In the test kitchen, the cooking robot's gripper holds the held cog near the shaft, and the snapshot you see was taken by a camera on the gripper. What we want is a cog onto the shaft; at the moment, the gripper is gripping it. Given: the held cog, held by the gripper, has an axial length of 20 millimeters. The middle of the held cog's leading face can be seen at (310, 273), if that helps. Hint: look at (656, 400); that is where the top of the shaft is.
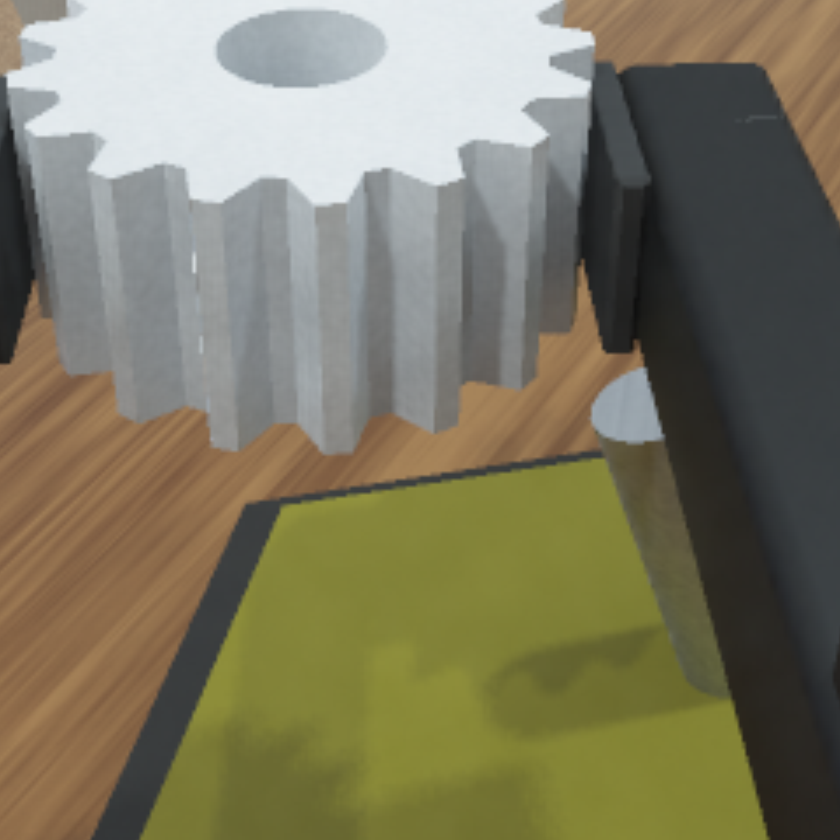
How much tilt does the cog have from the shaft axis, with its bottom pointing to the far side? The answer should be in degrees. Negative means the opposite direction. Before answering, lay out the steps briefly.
If it were straight, the cog would be seen about 66° from end-on
It's seen about 55° from end-on
Its top leans 66 - 55 = 11° to the near side, so its bottom points to the far side
Answer: 11
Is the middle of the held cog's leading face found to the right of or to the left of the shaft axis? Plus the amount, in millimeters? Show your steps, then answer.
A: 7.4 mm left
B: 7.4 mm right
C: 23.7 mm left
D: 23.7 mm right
Bottom at (310, 273), shaft at (656, 400)
Gap along the axis ≈ 28.5 mm
Pushed straight on, it lands at (427, 552)
Its miss has a component of 267.5 px left
Scale that way ≈ 11.3 px/mm
Offset = 267.5 / 11.3 = 23.7 mm
Answer: C
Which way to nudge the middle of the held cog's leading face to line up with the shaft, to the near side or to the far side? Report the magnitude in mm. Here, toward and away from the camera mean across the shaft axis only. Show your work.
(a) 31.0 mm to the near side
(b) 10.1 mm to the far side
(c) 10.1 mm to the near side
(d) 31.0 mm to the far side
Bottom at (310, 273), shaft at (656, 400)
Gap along the axis ≈ 28.5 mm
Pushed straight on, it lands at (427, 552)
Its miss has a component of 64.9 px to the near side
Scale that way ≈ 6.44 px/mm
Offset = 64.9 / 6.44 = 10.1 mm
Answer: b
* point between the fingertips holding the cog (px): (306, 148)
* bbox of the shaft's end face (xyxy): [590, 361, 723, 442]
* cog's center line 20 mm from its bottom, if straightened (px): (216, 50)
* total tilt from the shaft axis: 21 deg
